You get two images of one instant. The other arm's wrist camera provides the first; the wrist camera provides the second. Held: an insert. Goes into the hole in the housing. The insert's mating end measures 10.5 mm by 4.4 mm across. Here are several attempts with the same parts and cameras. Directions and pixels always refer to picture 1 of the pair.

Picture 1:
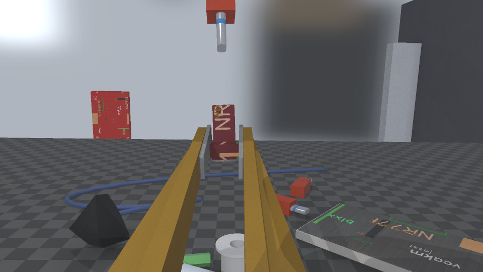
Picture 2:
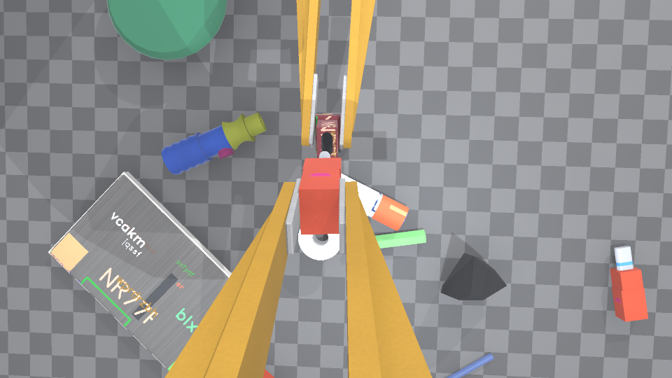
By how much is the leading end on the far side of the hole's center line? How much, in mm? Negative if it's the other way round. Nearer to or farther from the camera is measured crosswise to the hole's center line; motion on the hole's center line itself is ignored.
0

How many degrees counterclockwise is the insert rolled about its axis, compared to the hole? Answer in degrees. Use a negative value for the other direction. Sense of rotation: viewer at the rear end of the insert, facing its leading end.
0

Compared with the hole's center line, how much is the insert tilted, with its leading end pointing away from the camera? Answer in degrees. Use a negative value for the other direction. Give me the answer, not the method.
0

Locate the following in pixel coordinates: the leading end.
[221, 48]

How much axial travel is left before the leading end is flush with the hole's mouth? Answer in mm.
29 mm

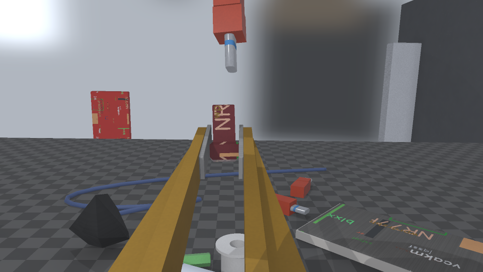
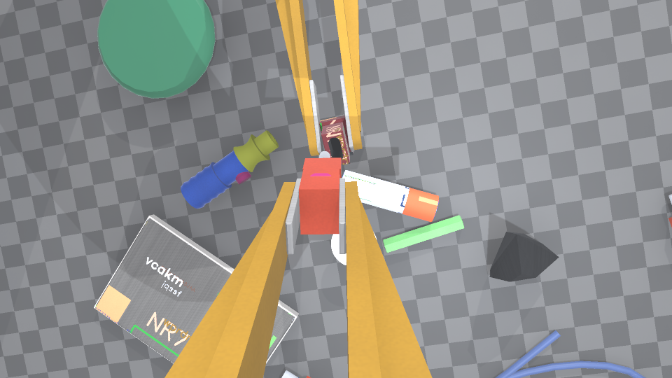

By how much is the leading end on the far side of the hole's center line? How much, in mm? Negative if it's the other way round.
0

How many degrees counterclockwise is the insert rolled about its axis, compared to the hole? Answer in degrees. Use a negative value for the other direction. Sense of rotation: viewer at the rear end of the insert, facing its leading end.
-12

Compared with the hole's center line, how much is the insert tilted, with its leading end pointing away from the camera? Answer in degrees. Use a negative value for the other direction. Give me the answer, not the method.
0

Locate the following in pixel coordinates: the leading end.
[231, 69]

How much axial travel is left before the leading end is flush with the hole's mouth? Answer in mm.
18 mm

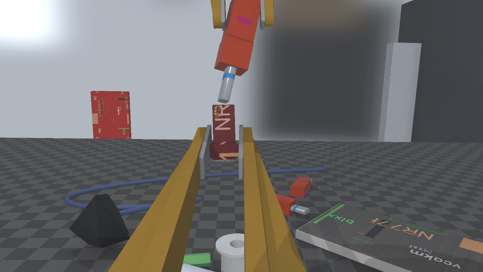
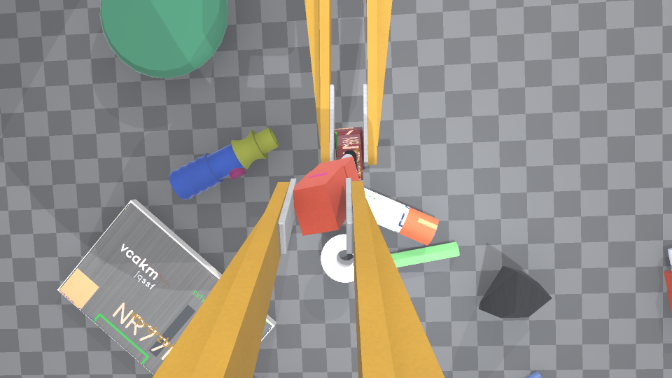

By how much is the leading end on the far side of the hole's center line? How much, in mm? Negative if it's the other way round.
0

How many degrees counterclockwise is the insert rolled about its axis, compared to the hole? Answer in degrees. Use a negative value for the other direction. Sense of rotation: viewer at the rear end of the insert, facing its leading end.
12

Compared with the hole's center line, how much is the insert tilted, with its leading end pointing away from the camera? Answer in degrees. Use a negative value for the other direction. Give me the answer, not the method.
2

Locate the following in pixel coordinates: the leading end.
[223, 101]

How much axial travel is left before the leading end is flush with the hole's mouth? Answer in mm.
3 mm

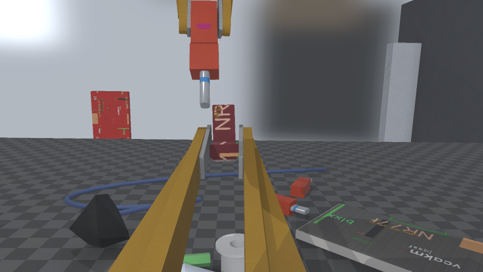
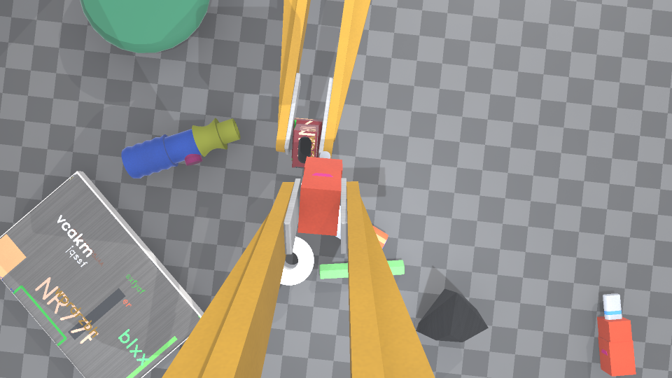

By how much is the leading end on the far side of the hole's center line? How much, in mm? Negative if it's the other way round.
4

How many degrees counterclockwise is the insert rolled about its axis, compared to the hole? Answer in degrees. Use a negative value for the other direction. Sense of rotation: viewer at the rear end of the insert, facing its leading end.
-1

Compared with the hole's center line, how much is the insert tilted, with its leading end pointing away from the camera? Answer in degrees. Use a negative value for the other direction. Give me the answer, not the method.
-4

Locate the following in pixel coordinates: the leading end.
[204, 105]

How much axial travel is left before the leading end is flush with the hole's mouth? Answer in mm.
2 mm
